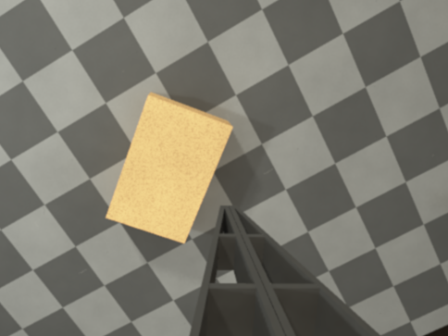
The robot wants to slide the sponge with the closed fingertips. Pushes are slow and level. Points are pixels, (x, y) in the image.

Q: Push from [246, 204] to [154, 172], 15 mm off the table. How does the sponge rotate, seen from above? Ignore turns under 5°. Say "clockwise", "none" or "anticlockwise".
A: clockwise
